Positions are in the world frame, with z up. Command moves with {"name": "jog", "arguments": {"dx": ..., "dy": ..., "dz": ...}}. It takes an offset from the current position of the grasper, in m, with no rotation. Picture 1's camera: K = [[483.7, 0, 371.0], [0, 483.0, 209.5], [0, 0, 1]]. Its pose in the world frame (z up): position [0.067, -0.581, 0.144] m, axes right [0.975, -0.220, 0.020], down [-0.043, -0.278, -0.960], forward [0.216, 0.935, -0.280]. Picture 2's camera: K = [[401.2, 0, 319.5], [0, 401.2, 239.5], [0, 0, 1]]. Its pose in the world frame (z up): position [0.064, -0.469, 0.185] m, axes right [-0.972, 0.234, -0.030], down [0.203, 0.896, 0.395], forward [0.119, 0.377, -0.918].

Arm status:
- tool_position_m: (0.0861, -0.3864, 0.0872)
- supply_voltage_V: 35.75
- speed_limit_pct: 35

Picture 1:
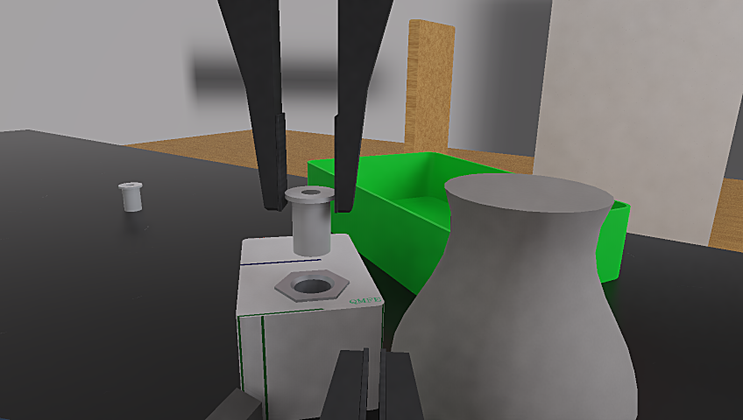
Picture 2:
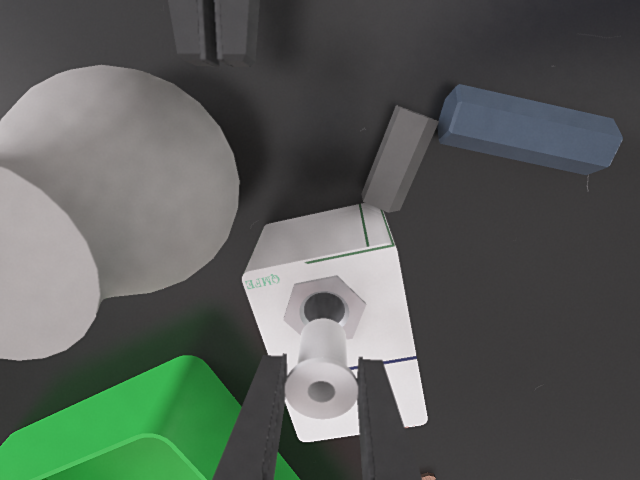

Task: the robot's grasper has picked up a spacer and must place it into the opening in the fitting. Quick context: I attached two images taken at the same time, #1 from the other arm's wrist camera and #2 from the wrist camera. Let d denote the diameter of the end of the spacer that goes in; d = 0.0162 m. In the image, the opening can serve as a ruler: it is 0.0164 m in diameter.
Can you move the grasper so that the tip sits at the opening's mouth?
{"name": "jog", "arguments": {"dx": 0.0000, "dy": 0.0001, "dz": -0.0160}}

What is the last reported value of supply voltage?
35.75 V
